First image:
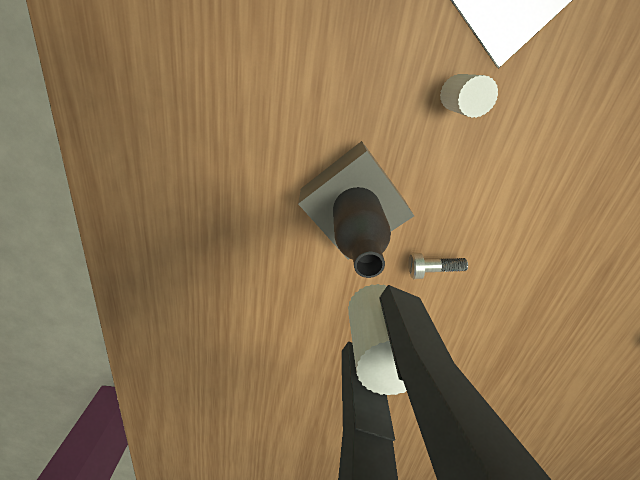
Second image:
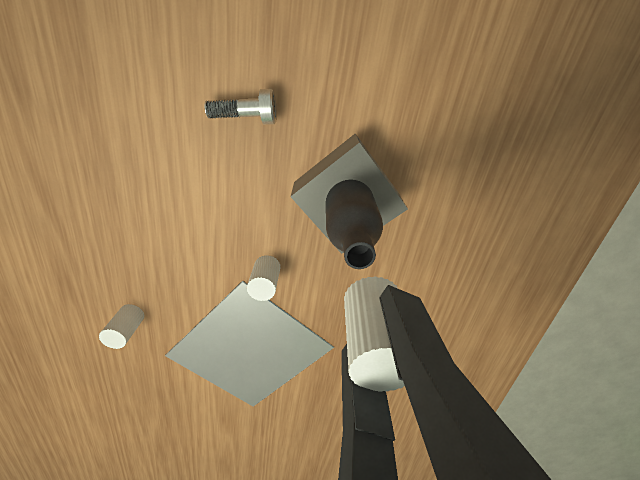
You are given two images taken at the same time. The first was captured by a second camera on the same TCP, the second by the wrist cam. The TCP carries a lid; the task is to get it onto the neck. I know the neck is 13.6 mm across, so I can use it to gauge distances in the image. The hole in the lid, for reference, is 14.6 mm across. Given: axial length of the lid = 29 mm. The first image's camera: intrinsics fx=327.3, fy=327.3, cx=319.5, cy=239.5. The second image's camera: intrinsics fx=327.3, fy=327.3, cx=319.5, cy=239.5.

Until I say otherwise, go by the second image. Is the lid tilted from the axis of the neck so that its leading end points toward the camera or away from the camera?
Toward
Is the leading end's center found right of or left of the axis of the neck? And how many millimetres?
Right, 1 mm
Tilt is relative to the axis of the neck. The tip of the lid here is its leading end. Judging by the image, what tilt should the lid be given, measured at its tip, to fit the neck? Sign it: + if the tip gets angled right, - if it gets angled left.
-2°
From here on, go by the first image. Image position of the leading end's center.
(375, 307)
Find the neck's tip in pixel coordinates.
(369, 265)
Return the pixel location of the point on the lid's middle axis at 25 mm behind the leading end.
(389, 357)
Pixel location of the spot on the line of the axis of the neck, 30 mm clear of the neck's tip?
(380, 310)
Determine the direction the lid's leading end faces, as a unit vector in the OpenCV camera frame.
[0.00, -0.39, 0.92]
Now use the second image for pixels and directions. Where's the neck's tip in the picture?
(360, 256)
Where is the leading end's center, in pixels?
(372, 298)
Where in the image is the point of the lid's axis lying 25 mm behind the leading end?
(381, 358)
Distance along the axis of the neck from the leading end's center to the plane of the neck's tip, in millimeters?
29 mm
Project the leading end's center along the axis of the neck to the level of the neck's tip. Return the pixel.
(363, 256)
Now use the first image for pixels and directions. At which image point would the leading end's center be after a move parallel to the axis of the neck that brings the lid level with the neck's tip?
(366, 265)
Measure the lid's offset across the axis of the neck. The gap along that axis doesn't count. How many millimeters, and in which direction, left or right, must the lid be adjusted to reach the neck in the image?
1 mm, right
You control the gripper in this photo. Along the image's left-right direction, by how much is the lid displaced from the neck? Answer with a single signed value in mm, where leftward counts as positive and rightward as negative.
+1 mm
